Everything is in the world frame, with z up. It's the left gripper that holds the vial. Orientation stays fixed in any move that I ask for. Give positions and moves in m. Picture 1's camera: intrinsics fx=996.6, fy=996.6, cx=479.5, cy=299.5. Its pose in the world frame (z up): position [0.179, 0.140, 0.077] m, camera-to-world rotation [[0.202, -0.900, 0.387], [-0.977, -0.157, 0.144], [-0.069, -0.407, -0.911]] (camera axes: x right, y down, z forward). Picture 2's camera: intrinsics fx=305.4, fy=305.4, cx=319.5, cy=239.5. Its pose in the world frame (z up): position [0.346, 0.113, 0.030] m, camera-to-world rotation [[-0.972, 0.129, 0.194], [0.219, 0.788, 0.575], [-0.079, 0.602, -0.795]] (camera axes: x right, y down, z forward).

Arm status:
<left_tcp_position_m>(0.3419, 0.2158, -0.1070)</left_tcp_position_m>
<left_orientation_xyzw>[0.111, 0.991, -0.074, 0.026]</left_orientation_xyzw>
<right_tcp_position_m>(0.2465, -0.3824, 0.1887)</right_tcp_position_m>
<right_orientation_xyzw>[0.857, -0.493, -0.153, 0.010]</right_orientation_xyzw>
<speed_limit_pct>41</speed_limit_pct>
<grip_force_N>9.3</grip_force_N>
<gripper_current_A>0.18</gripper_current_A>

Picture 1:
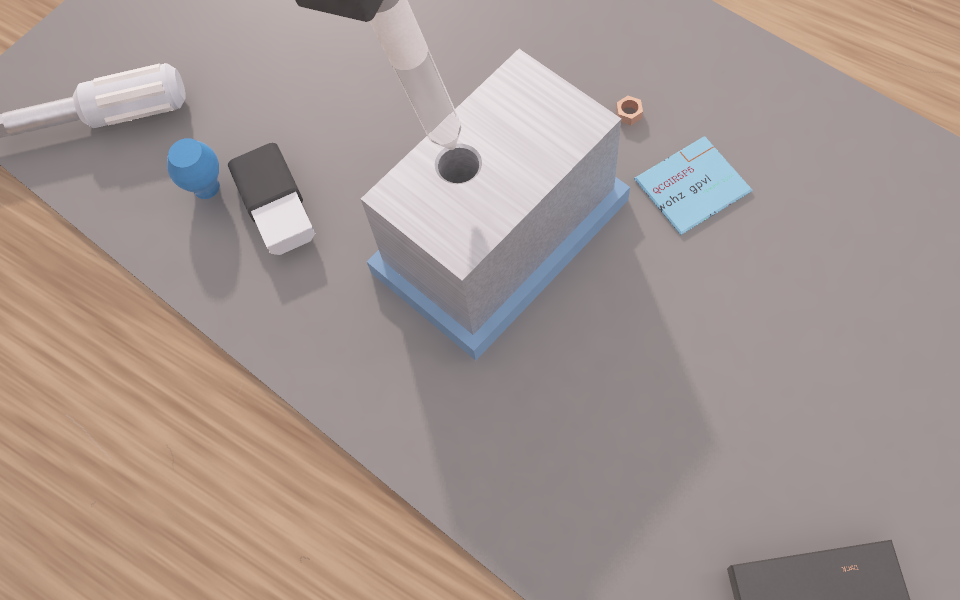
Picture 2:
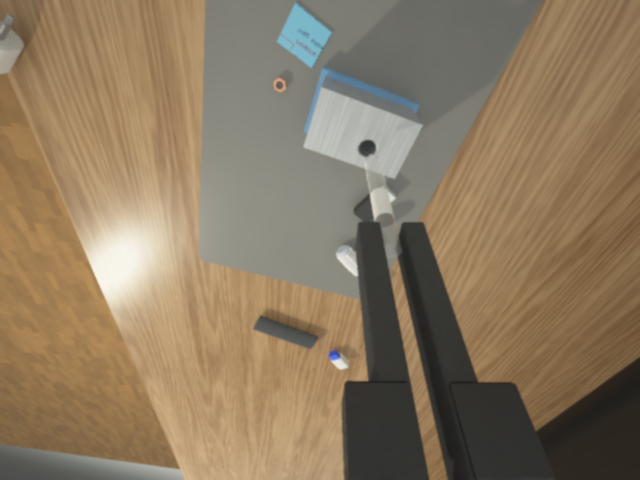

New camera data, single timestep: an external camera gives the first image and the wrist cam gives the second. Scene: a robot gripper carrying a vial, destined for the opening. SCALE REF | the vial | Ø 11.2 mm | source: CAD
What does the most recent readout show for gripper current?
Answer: 0.18 A

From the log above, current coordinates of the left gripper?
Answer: (0.3419, 0.2158, -0.1070)
